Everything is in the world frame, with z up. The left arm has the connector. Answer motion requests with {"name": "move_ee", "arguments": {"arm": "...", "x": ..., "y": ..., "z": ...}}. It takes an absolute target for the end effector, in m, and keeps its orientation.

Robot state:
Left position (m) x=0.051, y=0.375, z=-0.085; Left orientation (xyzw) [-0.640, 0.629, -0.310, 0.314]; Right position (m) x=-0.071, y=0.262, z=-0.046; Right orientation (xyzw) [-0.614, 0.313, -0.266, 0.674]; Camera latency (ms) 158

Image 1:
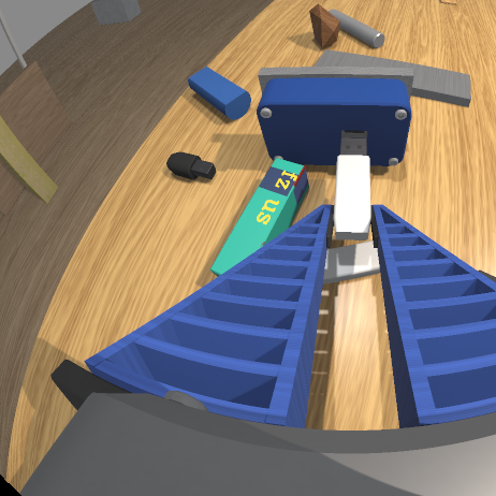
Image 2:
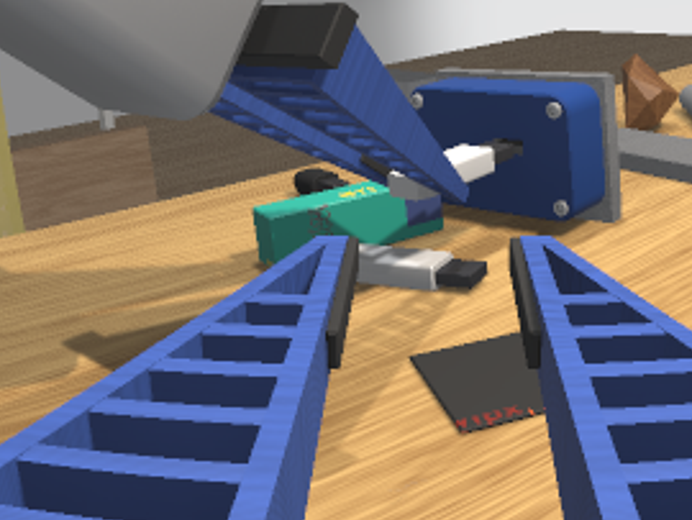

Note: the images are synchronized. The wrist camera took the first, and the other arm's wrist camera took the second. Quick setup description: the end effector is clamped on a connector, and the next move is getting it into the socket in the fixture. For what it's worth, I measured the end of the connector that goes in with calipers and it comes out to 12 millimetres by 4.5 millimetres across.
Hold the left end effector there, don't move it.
{"name": "move_ee", "arguments": {"arm": "left", "x": 0.051, "y": 0.375, "z": -0.085}}
